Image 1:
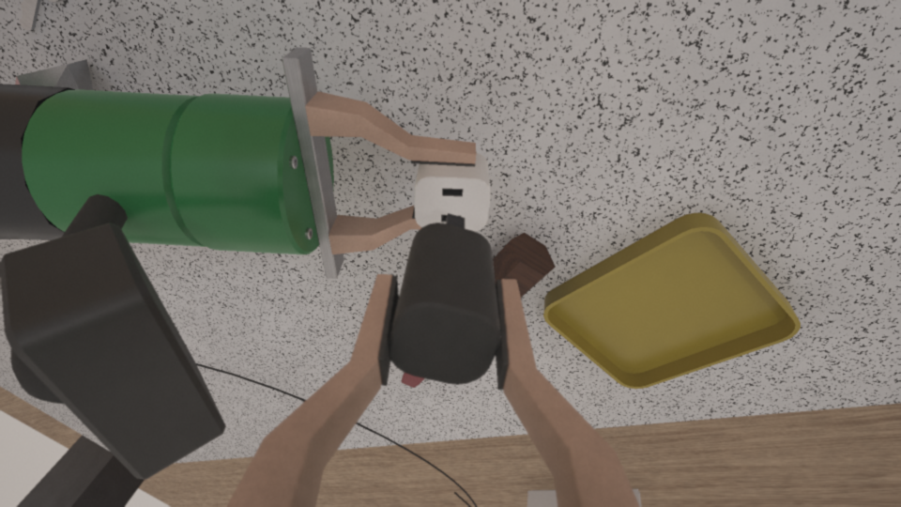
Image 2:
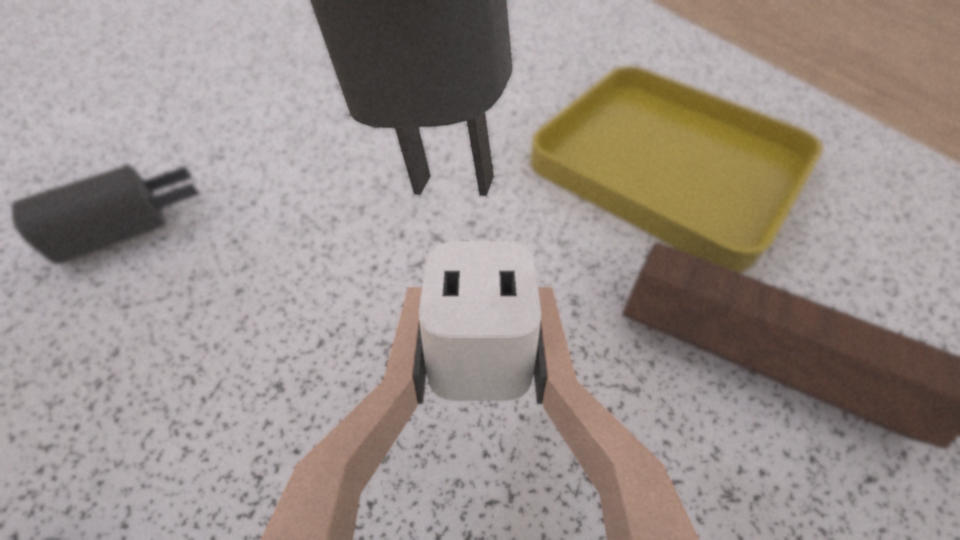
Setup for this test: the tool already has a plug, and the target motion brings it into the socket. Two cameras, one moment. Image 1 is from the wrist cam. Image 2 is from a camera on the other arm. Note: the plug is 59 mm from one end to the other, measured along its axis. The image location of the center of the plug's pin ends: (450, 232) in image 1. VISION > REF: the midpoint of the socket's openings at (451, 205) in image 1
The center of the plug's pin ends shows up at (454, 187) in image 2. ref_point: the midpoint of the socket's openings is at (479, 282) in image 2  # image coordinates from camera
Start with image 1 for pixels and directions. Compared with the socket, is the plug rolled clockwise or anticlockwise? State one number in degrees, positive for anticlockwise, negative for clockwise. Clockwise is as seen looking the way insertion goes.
-14
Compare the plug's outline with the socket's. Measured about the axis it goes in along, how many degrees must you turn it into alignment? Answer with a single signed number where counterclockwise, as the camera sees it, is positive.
+14 degrees
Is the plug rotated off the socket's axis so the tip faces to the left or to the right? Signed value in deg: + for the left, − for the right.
-1
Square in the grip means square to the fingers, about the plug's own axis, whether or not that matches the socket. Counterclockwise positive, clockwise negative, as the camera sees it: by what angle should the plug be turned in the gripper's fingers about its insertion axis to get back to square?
14°
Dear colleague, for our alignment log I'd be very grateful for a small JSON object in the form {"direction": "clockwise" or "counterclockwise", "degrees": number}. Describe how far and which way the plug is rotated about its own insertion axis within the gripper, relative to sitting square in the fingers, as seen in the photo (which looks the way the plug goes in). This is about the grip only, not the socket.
{"direction": "clockwise", "degrees": 14}
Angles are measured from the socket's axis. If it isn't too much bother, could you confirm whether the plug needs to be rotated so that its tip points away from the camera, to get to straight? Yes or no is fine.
No
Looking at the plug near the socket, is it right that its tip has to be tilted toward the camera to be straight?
Yes
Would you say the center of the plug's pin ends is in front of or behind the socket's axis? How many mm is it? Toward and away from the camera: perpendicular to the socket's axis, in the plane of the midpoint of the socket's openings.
4.7 mm in front
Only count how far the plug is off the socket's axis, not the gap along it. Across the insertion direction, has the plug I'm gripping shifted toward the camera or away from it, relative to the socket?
It has shifted toward the camera.
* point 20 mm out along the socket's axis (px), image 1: (450, 234)
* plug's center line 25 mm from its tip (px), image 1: (448, 269)
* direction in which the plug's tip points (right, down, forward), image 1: [0.03, -0.51, 0.86]
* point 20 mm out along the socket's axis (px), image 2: (479, 209)
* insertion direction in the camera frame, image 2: [0.00, 0.74, 0.67]
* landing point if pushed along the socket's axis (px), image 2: (458, 282)
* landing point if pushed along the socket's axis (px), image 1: (452, 196)
